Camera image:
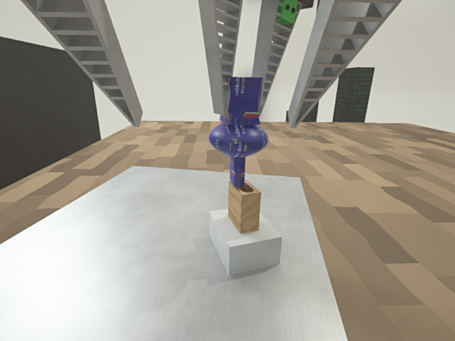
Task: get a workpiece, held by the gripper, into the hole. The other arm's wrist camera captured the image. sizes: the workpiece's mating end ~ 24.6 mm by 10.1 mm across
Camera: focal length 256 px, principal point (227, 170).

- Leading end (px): (236, 182)
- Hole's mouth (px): (244, 186)
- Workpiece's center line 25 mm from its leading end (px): (237, 155)
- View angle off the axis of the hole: 68 degrees
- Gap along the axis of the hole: 2.6 mm
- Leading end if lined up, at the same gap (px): (244, 183)
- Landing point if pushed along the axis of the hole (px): (236, 184)

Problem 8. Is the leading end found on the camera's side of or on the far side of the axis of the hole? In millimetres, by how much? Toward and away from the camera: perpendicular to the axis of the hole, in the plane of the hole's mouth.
Can't tell exactly from this view: somewhere between 1.0 mm to the far side and 11.0 mm to the far side. I'd look again from closer, or from another side.

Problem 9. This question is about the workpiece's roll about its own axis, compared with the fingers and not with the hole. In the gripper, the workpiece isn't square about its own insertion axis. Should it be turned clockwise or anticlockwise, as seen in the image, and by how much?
anticlockwise, 30°

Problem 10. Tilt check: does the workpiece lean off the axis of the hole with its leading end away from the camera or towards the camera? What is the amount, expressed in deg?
0 degrees

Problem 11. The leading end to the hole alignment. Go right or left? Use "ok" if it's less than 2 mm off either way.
Right

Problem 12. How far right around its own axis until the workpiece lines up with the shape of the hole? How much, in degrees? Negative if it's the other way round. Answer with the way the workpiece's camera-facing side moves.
7

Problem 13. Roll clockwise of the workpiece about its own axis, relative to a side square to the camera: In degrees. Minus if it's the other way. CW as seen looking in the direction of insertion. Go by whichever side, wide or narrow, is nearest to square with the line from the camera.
-14
